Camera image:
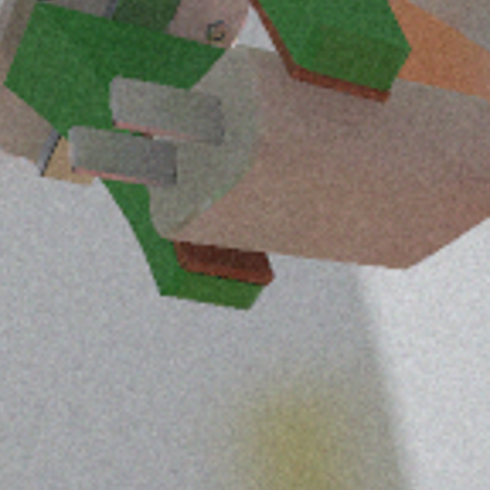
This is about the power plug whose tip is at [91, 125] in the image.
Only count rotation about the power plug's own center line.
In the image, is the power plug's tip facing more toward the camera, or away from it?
Toward
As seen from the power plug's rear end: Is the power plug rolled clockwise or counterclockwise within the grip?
Counterclockwise
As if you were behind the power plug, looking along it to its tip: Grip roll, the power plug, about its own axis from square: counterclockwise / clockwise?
Counterclockwise
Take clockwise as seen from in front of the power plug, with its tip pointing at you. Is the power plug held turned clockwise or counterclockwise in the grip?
Clockwise
